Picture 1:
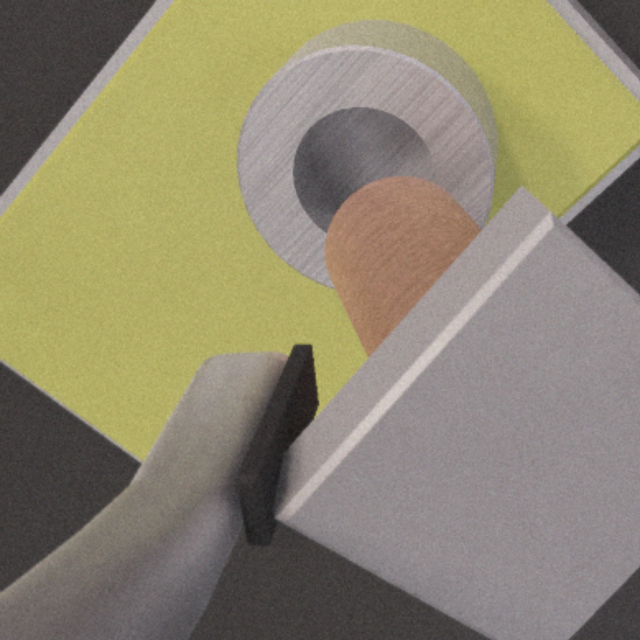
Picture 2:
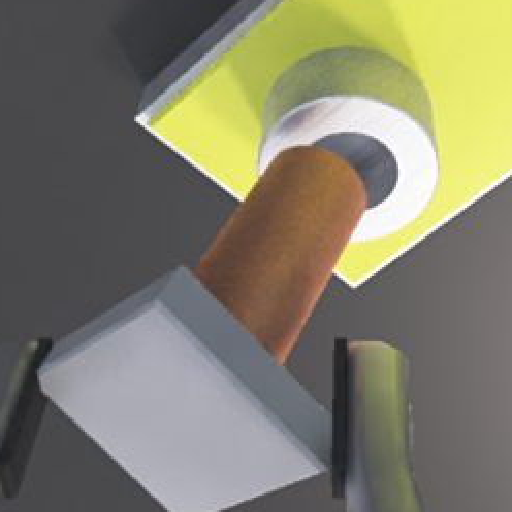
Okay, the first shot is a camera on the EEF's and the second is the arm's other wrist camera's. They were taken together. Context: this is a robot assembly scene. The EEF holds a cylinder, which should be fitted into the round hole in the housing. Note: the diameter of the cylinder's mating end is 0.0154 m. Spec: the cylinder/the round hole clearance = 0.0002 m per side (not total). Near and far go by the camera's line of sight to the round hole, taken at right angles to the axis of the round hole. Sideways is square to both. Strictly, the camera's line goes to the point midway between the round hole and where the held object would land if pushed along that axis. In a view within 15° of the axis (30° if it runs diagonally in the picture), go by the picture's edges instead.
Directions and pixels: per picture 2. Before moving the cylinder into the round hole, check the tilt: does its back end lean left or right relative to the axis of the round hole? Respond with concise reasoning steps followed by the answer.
Leading end at [318, 186]
30 mm back along its center line: [229, 328]
If it were straight, that would be at [311, 338]
The difference has a component of 83.4 px left
At about 8.31 px/mm, that's 83.4 / 8.31 = 10.0 mm
Its back end leans asin(10.0 / 30) = 19° that way, so its leading end points right
So: left
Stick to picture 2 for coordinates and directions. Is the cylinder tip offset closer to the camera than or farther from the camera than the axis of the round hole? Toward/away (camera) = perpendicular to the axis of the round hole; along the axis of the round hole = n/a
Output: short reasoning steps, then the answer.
Picture 2: leading end at [318, 186], round hole at [348, 173]
Picture 1: leading end at [397, 246], round hole at [365, 179]
Let g be the gap along the axis, d the offset away from picture 2's camera, and s the offset to the right in picture 2
s ≈ -4.3 mm
In picture 2 it looks 1.8 mm out along the axis: 0.6 g + 0.8 d + 0.02 s = 1.8
In picture 1 it looks 4.8 mm out along the axis: 0.34 g - 0.85 d + 0.4 s = 4.8
Solving: g = 8.7 mm, d = -4.2 mm
So: closer
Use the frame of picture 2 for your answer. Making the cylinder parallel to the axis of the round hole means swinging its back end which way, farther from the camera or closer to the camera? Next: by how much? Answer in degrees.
closer, 1°
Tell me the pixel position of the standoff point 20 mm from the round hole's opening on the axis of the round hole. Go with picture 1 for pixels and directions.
[335, 247]
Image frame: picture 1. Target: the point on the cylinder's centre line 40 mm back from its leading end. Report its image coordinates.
[523, 435]
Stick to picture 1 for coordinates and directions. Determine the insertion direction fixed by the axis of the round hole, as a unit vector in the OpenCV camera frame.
[0.00, -0.50, 0.87]
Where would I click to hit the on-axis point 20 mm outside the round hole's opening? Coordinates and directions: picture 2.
[347, 260]
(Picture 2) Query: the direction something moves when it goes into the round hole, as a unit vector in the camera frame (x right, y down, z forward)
[0.00, -0.52, 0.86]
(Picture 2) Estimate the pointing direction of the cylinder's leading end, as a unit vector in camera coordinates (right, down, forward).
[0.34, -0.49, 0.80]
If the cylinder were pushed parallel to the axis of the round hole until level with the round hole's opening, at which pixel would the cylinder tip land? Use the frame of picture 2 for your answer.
[320, 150]
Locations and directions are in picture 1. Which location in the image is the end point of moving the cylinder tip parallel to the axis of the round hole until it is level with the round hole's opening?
[406, 216]
